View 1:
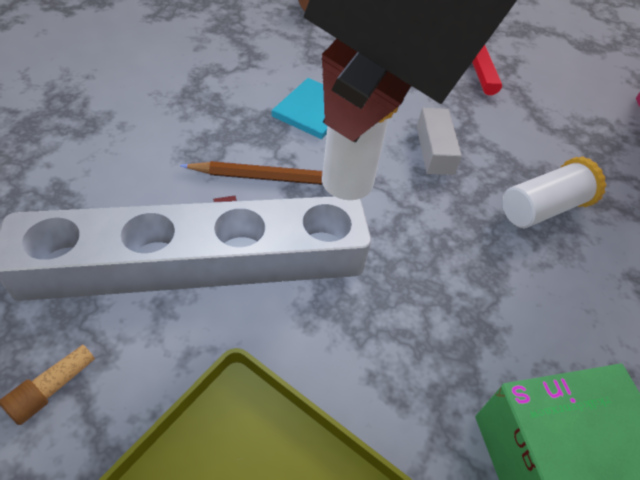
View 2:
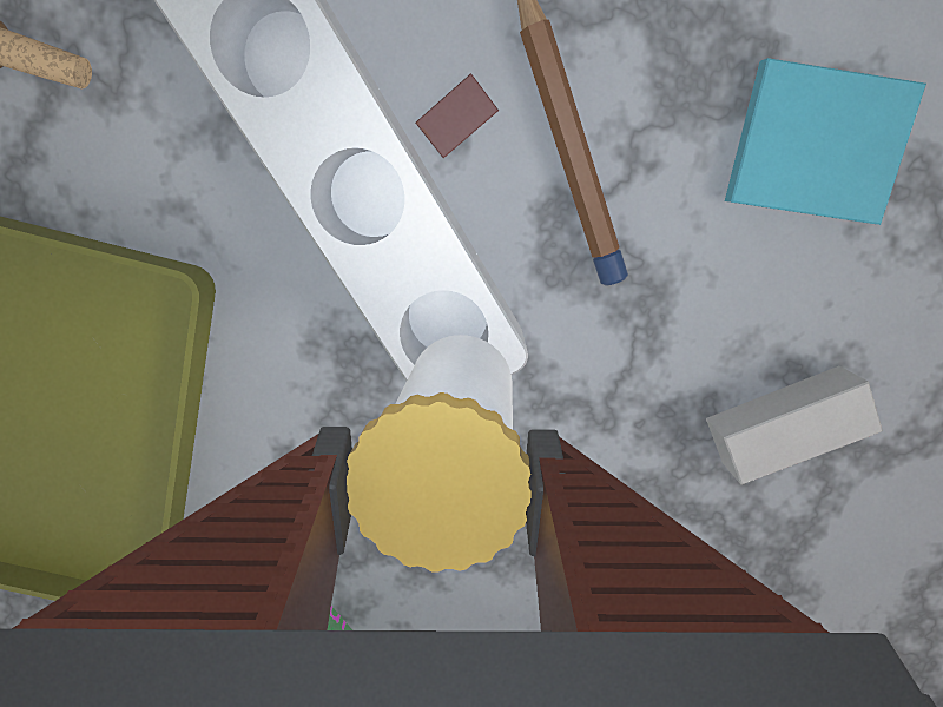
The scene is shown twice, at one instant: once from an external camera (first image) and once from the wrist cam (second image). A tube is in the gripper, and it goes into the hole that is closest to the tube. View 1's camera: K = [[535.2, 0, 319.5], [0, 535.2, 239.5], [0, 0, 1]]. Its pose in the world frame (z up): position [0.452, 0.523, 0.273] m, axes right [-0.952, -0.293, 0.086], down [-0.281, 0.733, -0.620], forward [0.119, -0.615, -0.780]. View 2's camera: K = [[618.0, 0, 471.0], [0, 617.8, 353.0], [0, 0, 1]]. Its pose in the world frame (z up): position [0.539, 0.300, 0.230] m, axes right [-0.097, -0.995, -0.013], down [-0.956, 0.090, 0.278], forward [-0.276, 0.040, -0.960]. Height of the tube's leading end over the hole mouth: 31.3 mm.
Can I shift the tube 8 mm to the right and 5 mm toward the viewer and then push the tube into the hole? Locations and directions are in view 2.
Not yet. That move goes the wrong way. Tilt the tube's back end 3° to the right, pivoting on its tip. Move the tube 8 mm to the left and 5 mm toward the viewer. Then guide it straight in.
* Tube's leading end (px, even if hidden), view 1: [347, 181]
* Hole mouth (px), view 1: [327, 222]
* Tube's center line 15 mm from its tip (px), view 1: [350, 162]
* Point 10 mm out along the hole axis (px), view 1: [328, 211]
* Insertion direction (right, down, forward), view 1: [-0.09, 0.62, 0.78]
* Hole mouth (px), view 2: [444, 334]
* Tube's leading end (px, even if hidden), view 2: [461, 382]
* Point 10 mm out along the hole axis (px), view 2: [442, 342]
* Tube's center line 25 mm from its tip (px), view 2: [454, 415]
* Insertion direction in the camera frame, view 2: [0.01, -0.28, 0.96]
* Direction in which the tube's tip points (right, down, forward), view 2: [0.06, -0.28, 0.96]
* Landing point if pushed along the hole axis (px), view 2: [464, 352]
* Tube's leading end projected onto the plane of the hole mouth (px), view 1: [341, 218]
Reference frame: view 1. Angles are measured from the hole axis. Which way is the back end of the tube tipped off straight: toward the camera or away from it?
The back end is tipped toward the camera.
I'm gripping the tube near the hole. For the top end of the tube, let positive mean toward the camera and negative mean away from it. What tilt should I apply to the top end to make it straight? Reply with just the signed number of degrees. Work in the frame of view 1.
-3
